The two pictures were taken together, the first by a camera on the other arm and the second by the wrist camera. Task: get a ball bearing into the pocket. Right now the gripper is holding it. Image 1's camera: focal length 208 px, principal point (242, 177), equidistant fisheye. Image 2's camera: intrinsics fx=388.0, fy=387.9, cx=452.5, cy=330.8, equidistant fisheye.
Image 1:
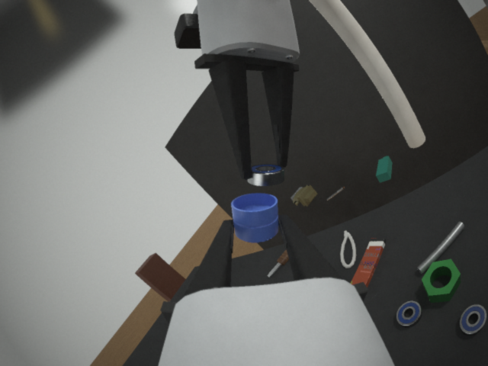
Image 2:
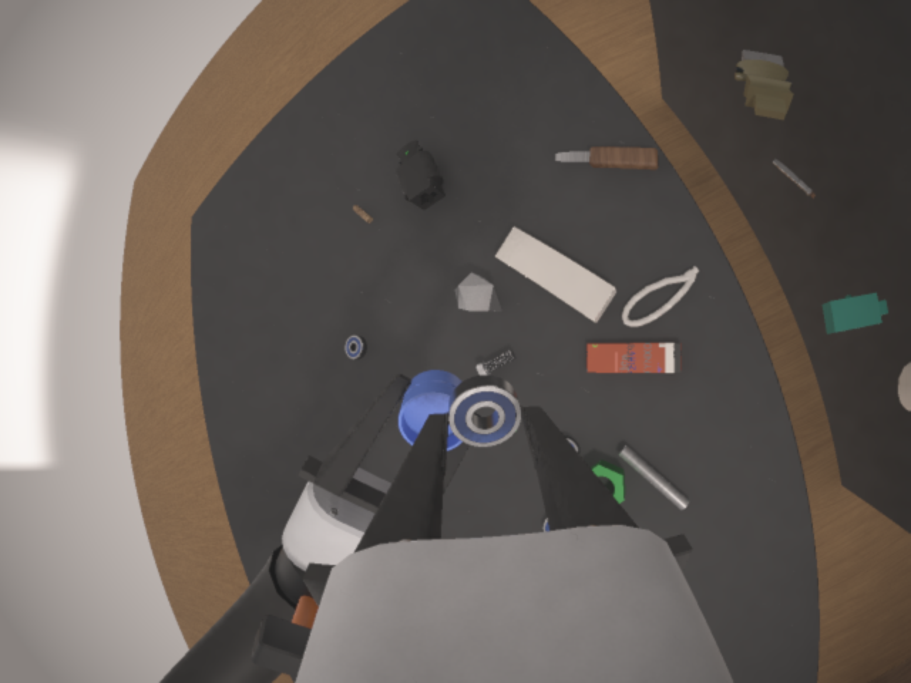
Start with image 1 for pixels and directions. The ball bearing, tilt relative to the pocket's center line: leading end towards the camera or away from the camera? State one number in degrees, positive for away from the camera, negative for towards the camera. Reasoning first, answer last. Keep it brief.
If it were straight, the ball bearing would be seen about 72° from end-on
It's seen about 72° from end-on
Its tail end leans 72 - 72 = 0°
Answer: 0
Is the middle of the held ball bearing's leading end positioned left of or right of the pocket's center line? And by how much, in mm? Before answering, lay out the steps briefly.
Leading end at (266, 179), pocket at (254, 201)
Gap along the axis ≈ 7.5 mm
Pushed straight in, it lands at (266, 189)
Its miss has a component of 13.1 px right
Scale that way ≈ 1.39 px/mm
Offset = 13.1 / 1.39 = 9.4 mm
Answer: right, 9.4 mm
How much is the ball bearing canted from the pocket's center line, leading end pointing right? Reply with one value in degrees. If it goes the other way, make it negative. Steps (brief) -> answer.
Leading end at (266, 179)
10 mm back along its center line: (265, 167)
If it were straight, that would be at (265, 167)
The difference has a component of 0.5 px right
At about 1.34 px/mm, that's 0.5 / 1.34 = 0.4 mm
Its tail end leans asin(0.4 / 10) = 2° that way, so its leading end points left
Answer: -2
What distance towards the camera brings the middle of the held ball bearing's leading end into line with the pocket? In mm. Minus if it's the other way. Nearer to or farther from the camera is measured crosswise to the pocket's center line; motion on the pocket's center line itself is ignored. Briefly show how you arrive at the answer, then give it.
Image 1: leading end at (266, 179), pocket at (254, 201)
Image 2: leading end at (483, 406), pocket at (434, 423)
Let g be the gap along the axis, d the offset away from image 1's camera, and s the offset to the right in image 1
s ≈ 9.5 mm
In image 1 it looks 15.6 mm out along the axis: 0.92 g + 0.4 d - 0.01 s = 15.6
In image 2 it looks -8.9 mm out along the axis: 0.54 g - 0.74 d + 0.4 s = -8.9
Solving: g = 7.3 mm, d = 22.5 mm
Answer: 22.5
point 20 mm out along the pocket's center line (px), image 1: (251, 172)
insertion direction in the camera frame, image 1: [0.10, 0.95, 0.28]
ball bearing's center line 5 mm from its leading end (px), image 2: (484, 412)
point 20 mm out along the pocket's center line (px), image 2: (431, 451)
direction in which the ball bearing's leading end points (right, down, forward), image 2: [-0.01, -0.35, 0.94]
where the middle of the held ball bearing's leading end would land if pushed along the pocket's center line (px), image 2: (482, 397)
